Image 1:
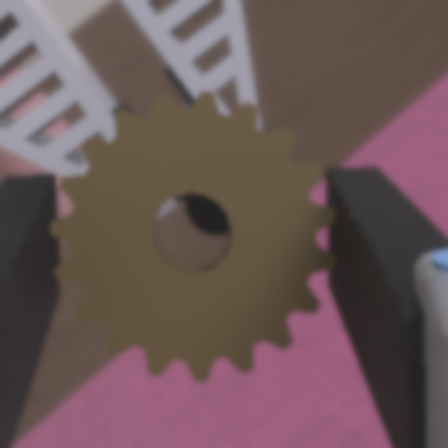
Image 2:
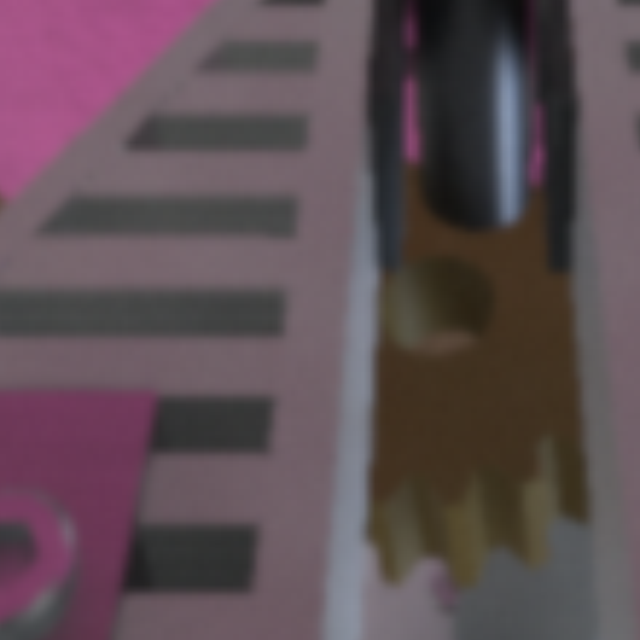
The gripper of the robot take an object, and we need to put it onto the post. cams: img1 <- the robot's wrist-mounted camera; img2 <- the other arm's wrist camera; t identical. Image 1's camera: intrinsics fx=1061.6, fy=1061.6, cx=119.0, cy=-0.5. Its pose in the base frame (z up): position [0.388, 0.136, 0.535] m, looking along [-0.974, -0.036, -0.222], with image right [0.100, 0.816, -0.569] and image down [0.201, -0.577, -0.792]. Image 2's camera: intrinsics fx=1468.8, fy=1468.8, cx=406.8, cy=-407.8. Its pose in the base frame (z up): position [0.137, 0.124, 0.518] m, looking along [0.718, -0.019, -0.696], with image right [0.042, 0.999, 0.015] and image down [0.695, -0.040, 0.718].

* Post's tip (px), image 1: [216, 203]
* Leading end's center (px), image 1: [192, 228]
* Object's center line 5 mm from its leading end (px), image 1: [192, 231]
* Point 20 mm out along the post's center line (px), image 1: [221, 232]
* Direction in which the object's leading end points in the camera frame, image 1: [0.07, 0.15, 0.99]
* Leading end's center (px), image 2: [437, 302]
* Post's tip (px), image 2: [475, 180]
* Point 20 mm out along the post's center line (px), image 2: [479, 337]
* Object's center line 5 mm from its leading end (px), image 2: [443, 346]
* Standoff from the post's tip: 13.2 mm
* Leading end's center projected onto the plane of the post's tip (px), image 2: [432, 195]
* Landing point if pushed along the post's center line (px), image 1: [191, 210]
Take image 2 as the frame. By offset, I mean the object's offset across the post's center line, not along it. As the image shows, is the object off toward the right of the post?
No
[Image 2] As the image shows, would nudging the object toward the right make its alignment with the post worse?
No
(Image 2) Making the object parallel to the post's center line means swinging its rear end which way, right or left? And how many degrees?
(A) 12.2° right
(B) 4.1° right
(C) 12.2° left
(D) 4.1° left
D
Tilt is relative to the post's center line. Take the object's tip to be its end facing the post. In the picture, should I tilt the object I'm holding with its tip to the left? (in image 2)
No
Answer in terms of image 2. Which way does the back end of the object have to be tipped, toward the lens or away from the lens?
Away from the lens
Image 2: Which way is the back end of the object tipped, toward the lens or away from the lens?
Toward the lens
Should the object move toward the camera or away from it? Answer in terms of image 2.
away
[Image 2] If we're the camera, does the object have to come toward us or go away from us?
away from us
